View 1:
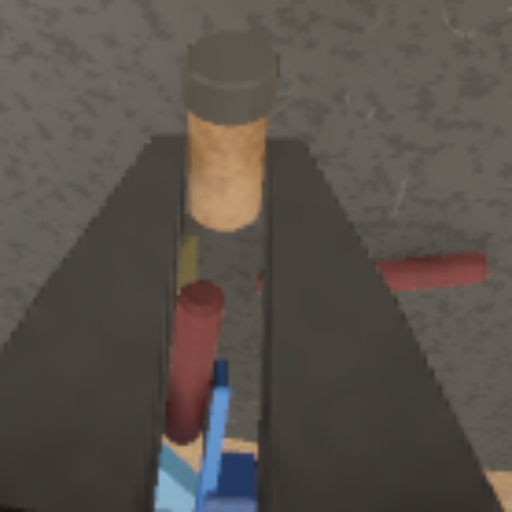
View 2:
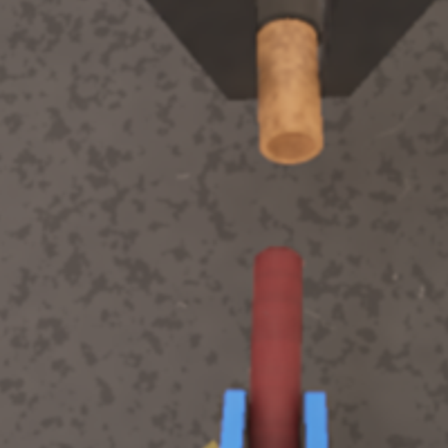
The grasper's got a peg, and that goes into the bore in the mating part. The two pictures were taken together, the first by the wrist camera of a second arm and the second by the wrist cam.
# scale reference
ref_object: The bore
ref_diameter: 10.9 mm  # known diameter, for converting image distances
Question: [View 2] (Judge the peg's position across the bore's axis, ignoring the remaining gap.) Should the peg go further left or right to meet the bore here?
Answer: right
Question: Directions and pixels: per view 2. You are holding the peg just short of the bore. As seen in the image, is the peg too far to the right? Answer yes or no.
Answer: No
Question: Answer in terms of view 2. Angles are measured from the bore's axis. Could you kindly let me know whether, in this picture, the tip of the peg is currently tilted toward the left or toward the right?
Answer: The tip is tilted toward the right.
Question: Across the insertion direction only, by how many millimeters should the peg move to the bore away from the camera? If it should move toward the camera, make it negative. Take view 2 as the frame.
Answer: +2.6 mm
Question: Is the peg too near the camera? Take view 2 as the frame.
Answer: Yes
